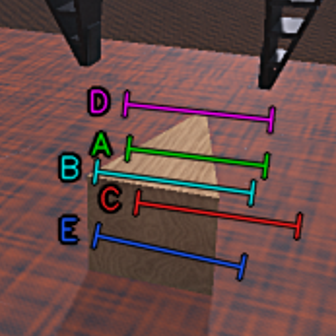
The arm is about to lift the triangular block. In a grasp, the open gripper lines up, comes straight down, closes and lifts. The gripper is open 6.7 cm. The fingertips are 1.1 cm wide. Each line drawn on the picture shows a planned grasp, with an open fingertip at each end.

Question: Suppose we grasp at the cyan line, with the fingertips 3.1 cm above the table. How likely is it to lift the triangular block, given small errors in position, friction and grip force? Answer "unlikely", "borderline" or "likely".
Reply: likely
